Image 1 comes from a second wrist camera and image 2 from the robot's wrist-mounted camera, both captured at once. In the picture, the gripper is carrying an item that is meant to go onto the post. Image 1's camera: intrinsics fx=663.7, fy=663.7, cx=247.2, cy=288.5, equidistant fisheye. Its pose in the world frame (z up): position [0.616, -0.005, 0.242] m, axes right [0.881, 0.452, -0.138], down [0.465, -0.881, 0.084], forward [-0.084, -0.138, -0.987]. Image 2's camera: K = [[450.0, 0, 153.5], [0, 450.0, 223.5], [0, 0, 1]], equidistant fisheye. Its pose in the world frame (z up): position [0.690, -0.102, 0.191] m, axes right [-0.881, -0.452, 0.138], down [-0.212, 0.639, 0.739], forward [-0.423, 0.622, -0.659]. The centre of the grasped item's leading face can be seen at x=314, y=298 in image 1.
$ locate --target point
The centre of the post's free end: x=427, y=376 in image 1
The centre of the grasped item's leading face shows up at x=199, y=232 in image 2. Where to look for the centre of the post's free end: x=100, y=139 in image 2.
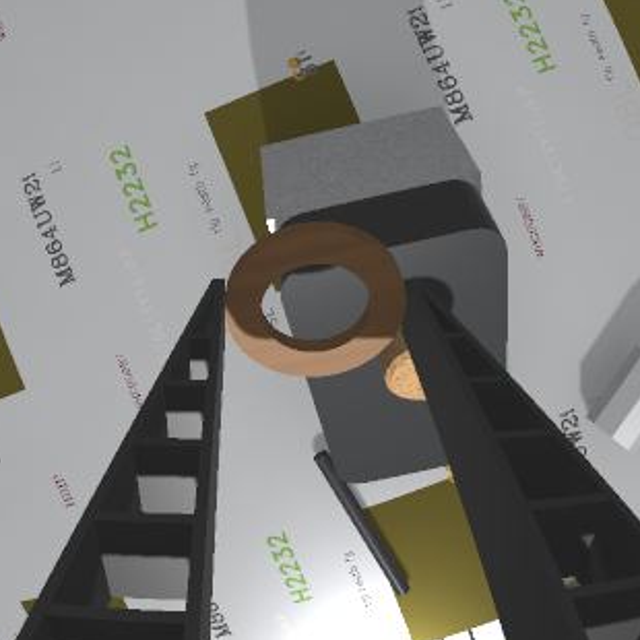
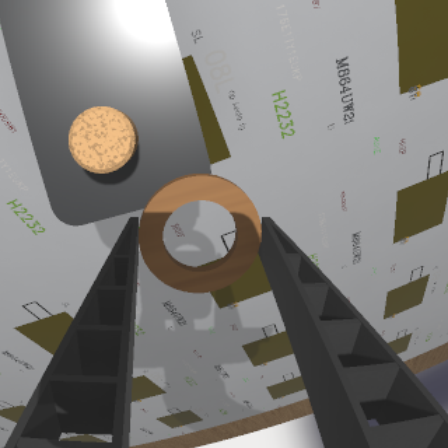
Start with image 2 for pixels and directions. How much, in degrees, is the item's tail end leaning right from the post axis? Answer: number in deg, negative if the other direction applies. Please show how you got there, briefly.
Leading end at x=199, y=232
10 mm back along its center line: x=202, y=243
If it were straight, that would be at x=201, y=240
The difference has a component of 0.9 px right
At about 3.42 px/mm, that's 0.9 / 3.42 = 0.3 mm
Its tail end leans asin(0.3 / 10) = 2° that way, so its leading end points left
So: 2
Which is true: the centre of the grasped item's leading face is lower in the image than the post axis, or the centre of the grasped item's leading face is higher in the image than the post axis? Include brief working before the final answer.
Leading end at x=199, y=232, post at x=100, y=139
Gap along the axis ≈ 1.9 mm
Pushed straight on, it lands at x=198, y=231
Its miss has a component of 91.8 px toward the bottom of the picture
Scale that way ≈ 3.19 px/mm
Offset = 91.8 / 3.19 = 28.8 mm
So: Lower
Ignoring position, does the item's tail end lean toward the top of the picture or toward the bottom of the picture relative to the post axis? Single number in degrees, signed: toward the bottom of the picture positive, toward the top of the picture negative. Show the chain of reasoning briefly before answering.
Leading end at x=199, y=232
10 mm back along its center line: x=202, y=243
If it were straight, that would be at x=201, y=240
The difference has a component of 3.0 px toward the bottom of the picture
At about 3.33 px/mm, that's 3.0 / 3.33 = 0.9 mm
Its tail end leans asin(0.9 / 10) = 5° that way, so its leading end points toward the top of the picture
So: 5
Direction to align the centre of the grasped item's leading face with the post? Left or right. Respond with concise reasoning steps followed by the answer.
Leading end at x=199, y=232, post at x=100, y=139
Gap along the axis ≈ 1.9 mm
Pushed straight on, it lands at x=198, y=231
Its miss has a component of 98.8 px right
Scale that way ≈ 3.22 px/mm
Offset = 98.8 / 3.22 = 30.7 mm
So: Left
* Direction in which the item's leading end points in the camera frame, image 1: [0.00, -0.59, 0.81]
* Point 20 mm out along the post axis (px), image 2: x=89, y=141
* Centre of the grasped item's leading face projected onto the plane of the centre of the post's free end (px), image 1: x=313, y=292
